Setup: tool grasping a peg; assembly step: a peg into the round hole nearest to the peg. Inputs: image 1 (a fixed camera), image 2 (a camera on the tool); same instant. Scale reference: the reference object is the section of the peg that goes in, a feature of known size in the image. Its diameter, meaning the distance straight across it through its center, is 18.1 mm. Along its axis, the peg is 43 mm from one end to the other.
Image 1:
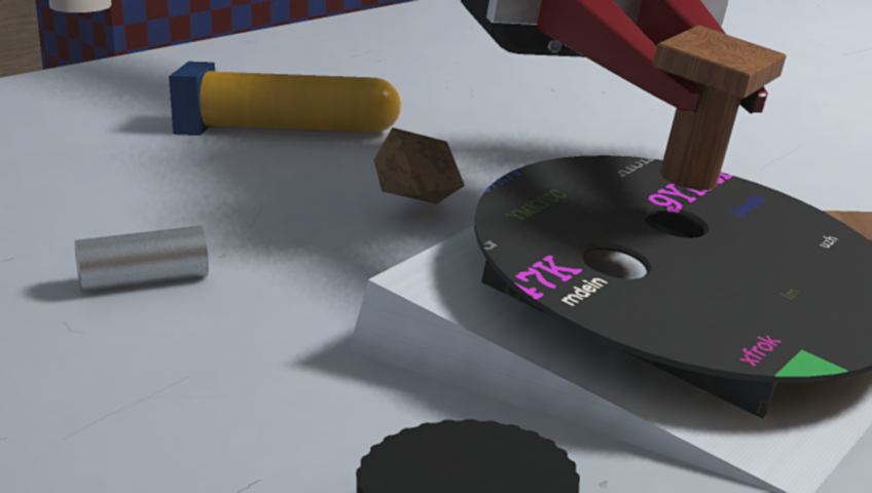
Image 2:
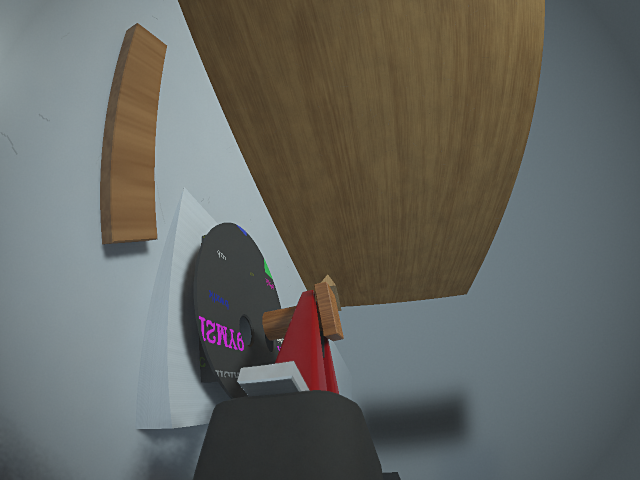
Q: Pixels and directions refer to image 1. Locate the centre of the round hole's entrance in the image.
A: [675, 221]
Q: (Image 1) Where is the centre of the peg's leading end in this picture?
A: [688, 177]
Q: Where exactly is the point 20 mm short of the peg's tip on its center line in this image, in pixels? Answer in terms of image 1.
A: [704, 118]
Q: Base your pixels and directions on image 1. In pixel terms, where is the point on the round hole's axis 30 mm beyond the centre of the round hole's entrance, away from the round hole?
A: [698, 135]
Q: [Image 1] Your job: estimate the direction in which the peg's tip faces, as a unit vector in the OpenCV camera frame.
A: [-0.15, 0.87, 0.46]
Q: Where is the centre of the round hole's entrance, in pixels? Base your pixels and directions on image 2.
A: [247, 330]
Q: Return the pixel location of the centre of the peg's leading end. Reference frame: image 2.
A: [268, 326]
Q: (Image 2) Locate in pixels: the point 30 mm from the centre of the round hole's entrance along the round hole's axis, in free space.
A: [291, 322]
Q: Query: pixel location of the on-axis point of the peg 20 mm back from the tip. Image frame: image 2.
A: [299, 320]
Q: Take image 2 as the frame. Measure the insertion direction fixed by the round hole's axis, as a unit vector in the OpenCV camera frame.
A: [-0.96, 0.25, 0.11]
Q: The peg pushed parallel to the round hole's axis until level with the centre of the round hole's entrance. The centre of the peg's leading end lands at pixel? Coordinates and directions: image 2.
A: [246, 330]
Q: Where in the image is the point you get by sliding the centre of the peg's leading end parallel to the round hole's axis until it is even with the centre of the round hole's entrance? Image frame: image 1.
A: [677, 220]
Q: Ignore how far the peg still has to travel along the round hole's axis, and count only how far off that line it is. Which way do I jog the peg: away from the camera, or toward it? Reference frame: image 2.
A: away
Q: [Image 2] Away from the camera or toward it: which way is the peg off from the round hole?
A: toward
